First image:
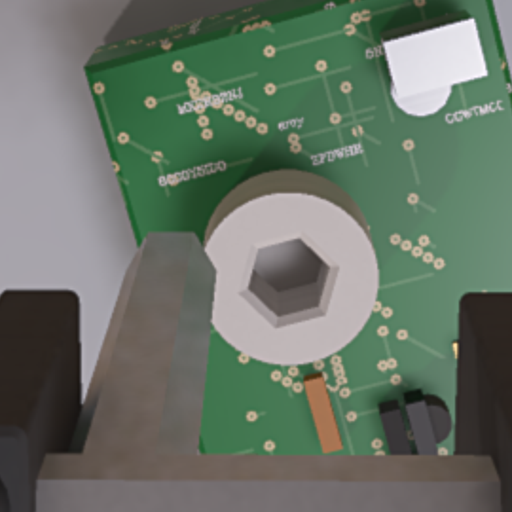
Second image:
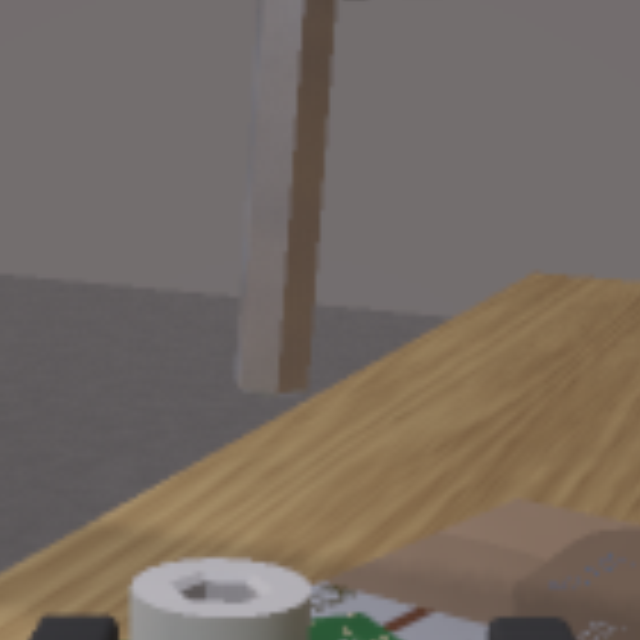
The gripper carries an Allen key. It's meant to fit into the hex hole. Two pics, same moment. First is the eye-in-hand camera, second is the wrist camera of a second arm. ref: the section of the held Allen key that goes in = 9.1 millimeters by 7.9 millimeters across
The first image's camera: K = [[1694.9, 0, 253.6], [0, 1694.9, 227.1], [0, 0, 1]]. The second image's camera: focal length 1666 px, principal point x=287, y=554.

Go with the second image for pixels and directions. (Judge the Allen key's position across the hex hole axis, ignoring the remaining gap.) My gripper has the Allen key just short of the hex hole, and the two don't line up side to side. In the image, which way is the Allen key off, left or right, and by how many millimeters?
Right, 5 mm
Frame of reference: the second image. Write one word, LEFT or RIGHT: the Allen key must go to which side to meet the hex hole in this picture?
LEFT
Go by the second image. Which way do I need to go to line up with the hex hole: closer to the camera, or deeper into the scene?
Closer to the camera.
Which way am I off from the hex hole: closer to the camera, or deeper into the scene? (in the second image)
Deeper into the scene.
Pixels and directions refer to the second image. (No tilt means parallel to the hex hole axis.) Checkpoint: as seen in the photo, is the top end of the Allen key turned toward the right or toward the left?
right
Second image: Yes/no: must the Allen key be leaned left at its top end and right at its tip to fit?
yes
